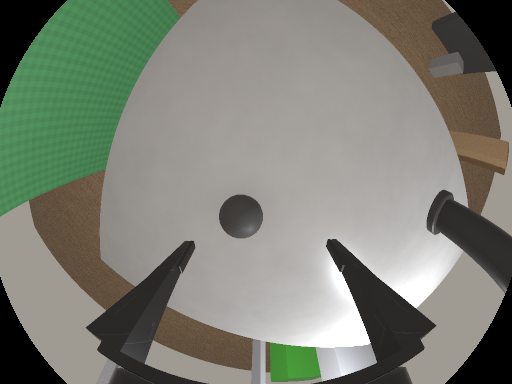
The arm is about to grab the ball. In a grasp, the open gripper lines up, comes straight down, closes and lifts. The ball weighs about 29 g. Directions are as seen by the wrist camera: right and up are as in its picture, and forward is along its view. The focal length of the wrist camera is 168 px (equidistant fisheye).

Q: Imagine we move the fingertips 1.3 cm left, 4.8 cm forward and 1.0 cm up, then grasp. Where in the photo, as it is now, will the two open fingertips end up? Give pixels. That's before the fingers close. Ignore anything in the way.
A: (198, 219) and (295, 219)

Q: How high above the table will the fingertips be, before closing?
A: 3.0 cm

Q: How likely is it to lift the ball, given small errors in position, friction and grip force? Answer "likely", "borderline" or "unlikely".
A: borderline

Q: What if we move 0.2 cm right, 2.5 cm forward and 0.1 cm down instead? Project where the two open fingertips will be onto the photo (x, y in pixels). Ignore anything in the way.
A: (206, 237) and (317, 236)

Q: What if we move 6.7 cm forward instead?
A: (215, 226) and (302, 225)

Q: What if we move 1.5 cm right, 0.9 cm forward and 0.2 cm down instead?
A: (217, 244) and (338, 240)

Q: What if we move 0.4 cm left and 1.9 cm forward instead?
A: (198, 237) and (313, 236)

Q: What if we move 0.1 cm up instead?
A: (194, 243) and (326, 241)

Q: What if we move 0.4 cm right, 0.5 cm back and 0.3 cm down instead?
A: (198, 250) and (333, 248)

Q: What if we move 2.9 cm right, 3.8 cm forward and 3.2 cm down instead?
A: (239, 264) and (334, 259)
